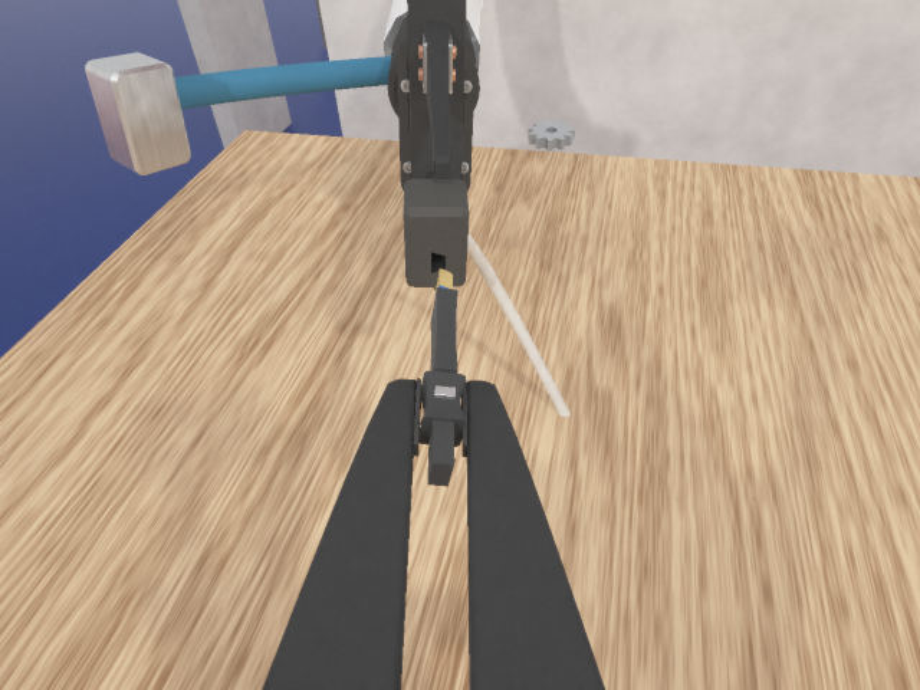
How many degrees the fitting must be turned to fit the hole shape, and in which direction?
7° counterclockwise
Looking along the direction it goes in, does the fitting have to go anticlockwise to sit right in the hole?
Yes
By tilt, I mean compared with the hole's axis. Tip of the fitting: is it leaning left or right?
Right.
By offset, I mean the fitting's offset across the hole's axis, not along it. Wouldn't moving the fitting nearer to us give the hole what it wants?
No
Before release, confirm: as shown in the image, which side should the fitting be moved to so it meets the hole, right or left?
Left
